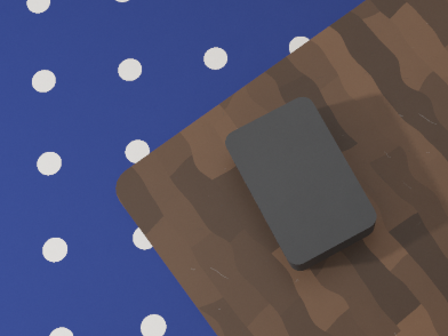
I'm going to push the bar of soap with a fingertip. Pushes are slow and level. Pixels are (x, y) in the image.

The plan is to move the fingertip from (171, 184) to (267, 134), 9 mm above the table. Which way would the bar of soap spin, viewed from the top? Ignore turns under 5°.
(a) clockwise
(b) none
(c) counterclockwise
a
